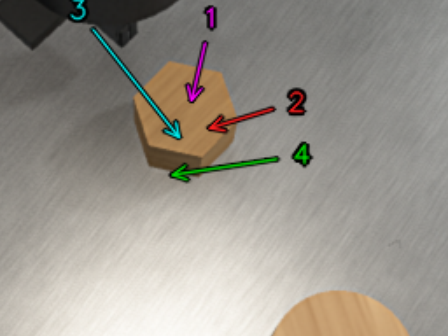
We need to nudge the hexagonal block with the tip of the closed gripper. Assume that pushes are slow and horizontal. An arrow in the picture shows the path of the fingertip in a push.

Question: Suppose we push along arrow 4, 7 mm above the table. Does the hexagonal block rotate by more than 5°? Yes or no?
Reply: Yes
